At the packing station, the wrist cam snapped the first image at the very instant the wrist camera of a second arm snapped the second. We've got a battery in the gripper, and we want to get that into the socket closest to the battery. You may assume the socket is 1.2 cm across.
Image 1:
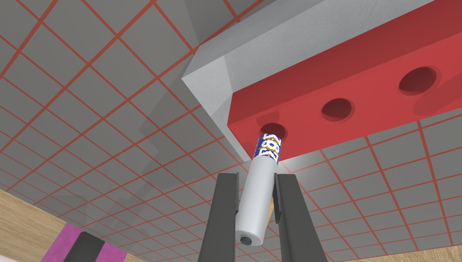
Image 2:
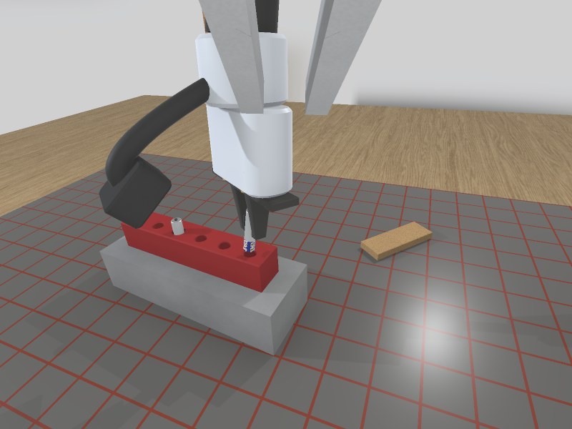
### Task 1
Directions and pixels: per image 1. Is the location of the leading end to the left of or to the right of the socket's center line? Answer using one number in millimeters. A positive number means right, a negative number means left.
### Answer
-1.3
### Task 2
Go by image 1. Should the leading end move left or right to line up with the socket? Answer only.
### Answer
Right
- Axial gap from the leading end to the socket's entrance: 6.2 mm
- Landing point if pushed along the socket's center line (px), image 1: (269,132)
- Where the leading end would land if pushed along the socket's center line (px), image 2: (249,253)
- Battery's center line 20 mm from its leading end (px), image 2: (250,232)
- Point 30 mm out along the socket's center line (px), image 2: (246,225)
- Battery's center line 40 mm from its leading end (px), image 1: (249,226)
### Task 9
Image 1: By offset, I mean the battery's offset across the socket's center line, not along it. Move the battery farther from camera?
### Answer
Yes
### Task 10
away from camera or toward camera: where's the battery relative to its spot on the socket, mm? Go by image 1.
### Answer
toward camera, 1.2 mm
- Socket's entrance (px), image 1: (272,134)
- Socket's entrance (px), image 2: (250,252)
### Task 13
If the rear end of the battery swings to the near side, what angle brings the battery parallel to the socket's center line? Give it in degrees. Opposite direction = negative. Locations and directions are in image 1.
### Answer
3
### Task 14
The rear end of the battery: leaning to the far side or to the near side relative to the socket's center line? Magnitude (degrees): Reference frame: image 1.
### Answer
Far side, 3°
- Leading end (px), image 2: (249,248)
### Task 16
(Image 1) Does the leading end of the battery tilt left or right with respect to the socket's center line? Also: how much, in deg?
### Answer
Right, 12°
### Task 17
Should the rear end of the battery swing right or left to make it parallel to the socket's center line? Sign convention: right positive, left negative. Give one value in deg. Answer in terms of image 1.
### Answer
12
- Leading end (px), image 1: (270,141)
